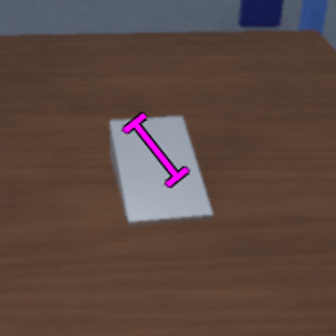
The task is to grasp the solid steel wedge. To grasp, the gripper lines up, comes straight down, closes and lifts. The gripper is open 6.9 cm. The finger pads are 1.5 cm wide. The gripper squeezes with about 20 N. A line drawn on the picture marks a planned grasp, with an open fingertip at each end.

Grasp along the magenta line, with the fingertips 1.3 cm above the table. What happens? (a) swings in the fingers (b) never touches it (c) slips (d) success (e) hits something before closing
c
